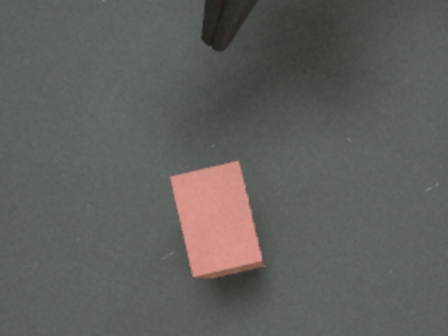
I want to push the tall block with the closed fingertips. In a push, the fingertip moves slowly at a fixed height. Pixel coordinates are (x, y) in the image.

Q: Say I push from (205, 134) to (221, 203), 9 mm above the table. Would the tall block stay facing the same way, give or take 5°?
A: Yes
